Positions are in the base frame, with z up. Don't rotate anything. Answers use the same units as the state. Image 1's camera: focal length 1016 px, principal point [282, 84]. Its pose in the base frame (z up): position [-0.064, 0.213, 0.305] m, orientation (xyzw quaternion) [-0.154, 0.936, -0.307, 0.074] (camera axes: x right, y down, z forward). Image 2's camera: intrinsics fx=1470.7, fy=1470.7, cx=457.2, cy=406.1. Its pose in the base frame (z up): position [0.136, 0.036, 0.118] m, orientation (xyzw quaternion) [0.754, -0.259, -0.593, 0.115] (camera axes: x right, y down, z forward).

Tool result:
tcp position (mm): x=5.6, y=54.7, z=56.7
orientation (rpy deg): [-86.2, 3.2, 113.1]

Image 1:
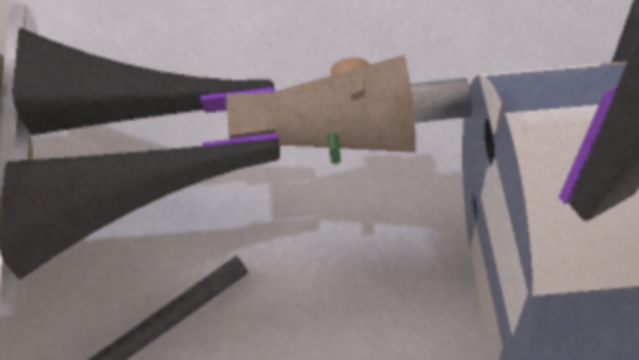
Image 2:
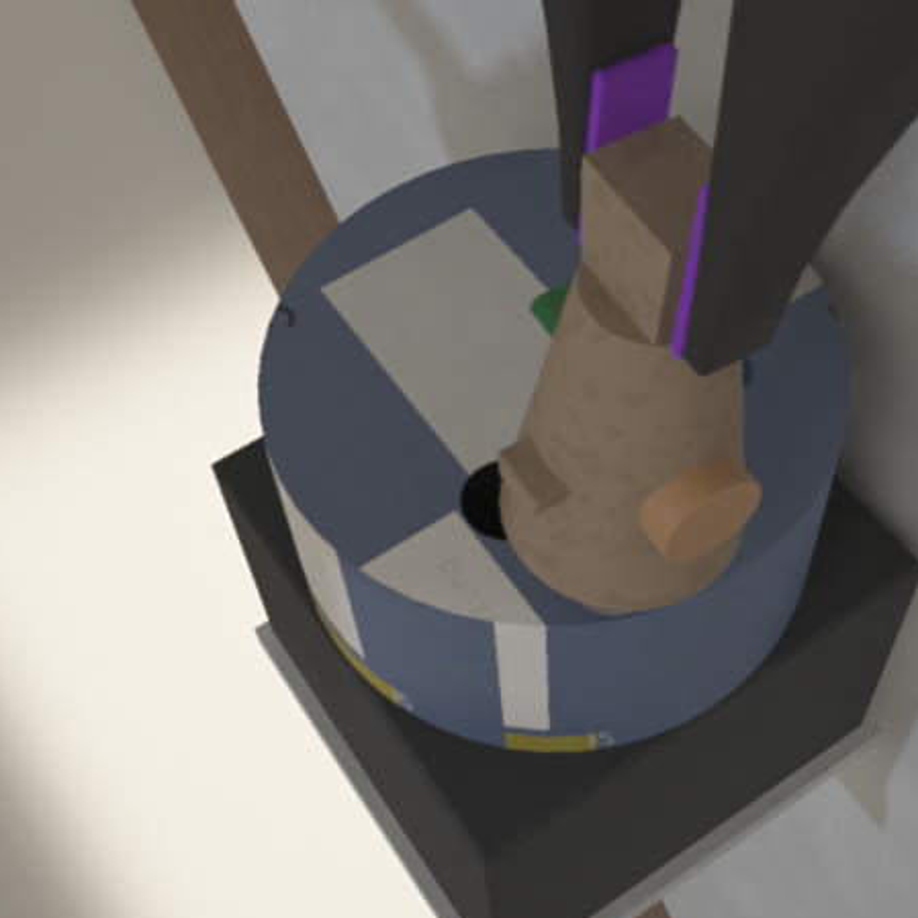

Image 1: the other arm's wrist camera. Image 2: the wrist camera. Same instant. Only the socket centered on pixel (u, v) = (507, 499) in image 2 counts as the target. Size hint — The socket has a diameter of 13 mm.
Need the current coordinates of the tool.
x=5.6, y=54.7, z=56.7
